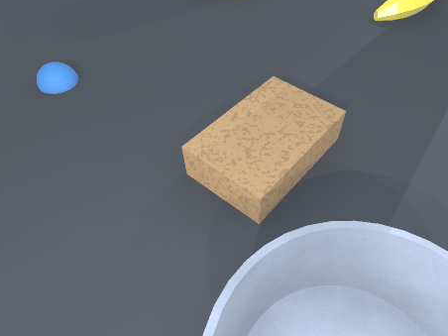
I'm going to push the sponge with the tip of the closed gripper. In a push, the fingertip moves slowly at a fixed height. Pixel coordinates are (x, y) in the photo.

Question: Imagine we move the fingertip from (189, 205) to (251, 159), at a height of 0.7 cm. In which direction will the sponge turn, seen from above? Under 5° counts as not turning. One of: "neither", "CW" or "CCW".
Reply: neither
